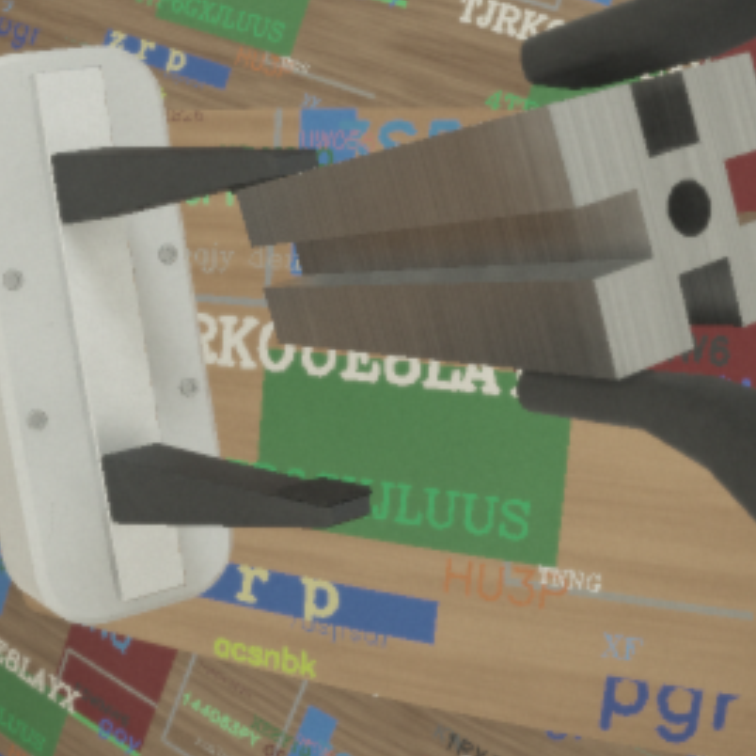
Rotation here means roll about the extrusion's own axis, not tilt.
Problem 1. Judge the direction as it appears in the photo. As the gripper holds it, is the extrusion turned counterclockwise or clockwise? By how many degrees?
Counterclockwise, 18.1°
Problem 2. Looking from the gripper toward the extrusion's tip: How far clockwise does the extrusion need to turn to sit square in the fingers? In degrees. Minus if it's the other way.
+18.1
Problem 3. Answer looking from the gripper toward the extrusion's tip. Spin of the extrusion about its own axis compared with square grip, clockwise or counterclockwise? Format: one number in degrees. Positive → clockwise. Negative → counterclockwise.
-18.1
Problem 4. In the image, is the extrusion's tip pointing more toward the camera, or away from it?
Away
